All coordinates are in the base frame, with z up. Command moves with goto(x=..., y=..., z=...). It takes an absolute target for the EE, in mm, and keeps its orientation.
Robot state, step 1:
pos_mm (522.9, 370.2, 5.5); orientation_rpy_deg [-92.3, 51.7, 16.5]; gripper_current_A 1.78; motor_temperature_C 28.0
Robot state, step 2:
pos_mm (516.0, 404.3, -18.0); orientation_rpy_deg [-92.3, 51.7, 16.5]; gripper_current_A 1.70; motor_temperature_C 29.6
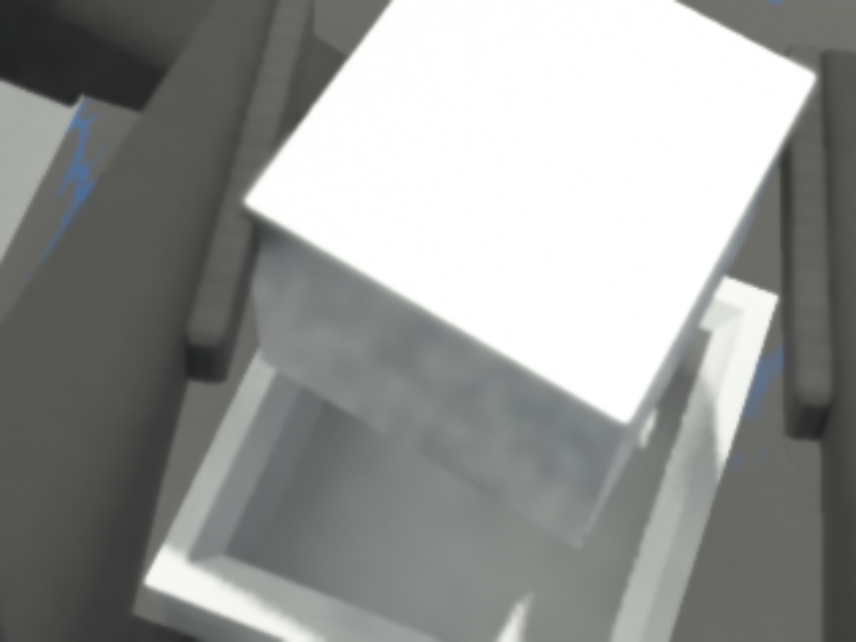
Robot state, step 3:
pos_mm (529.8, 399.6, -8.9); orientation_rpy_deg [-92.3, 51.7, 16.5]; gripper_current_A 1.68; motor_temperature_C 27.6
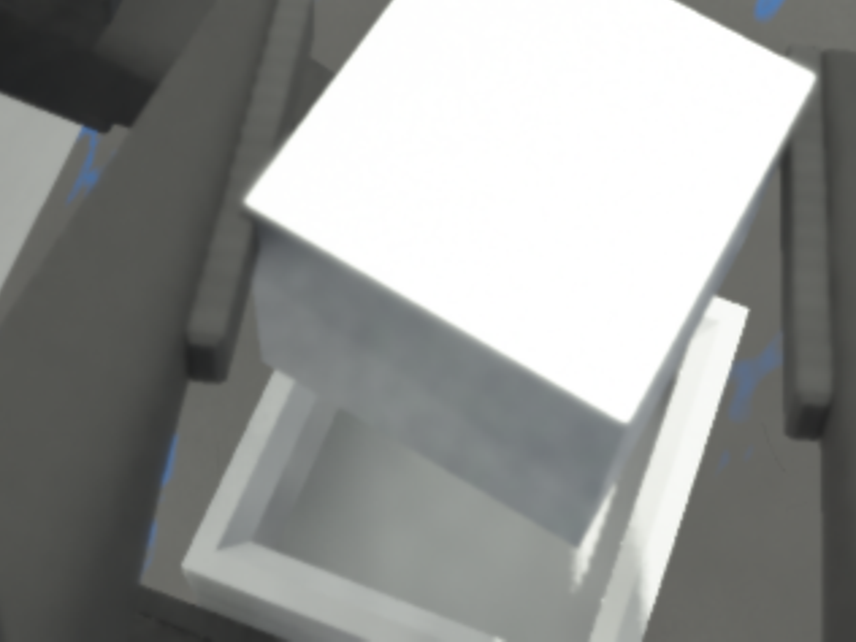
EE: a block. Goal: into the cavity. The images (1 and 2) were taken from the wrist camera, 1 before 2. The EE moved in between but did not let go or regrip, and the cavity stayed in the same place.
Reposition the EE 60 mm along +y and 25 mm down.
goto(x=529.8, y=459.6, z=-33.9)
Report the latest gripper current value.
1.68 A
